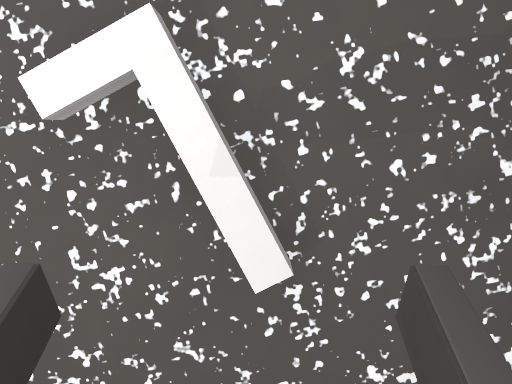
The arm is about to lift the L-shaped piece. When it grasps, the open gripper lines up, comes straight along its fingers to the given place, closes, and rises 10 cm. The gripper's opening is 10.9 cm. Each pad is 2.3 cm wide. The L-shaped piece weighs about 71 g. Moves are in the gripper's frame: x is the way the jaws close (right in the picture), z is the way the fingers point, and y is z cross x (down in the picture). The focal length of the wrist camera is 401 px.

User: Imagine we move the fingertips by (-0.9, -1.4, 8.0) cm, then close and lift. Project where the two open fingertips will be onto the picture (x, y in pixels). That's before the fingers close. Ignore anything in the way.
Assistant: (97, 136) and (336, 136)

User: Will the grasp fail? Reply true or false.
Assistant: true

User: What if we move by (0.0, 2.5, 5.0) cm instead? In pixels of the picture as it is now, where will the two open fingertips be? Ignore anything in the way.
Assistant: (115, 243) and (357, 244)
